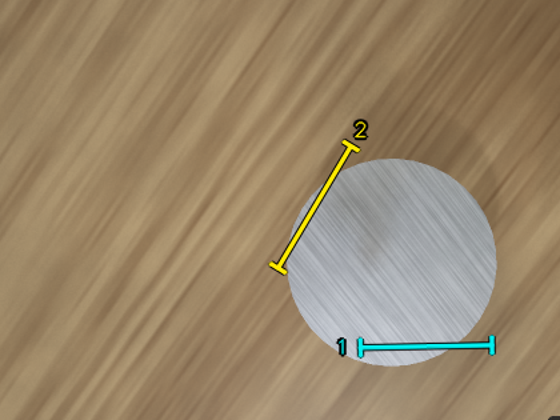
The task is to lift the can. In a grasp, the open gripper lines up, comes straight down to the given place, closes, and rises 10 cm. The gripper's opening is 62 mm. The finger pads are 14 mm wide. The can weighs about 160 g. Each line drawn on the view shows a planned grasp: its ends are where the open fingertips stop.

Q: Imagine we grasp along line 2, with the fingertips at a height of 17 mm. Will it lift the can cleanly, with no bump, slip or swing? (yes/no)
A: no
